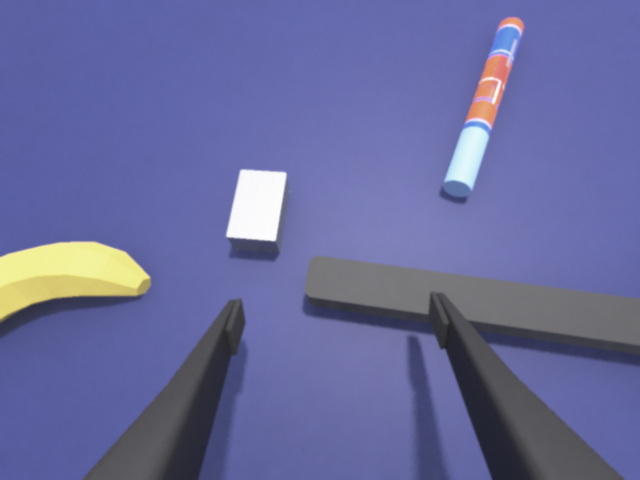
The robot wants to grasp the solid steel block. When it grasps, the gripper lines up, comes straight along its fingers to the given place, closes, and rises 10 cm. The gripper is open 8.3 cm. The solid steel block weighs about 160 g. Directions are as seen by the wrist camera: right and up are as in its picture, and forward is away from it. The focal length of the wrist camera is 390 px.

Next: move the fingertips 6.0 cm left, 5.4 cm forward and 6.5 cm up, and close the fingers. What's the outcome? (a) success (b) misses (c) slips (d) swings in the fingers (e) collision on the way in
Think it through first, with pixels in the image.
Open fingertips: (160, 183) and (300, 177)
Their height above the table: 1.4 cm
Way in: clear.
The fingers overlap it by 1.6 cm from their tips.
Width at the pads: 2.8 cm
Once gripped, the pads press on it about 5° from head-on.
Weight: about 160 g
Center of mass: (260, 211)
The pads can hold that.
Answer: a

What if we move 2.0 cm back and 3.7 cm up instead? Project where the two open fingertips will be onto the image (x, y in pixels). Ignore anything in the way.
(234, 228) and (442, 219)

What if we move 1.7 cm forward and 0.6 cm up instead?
(250, 292) and (419, 286)

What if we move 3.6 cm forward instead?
(256, 297) and (410, 292)
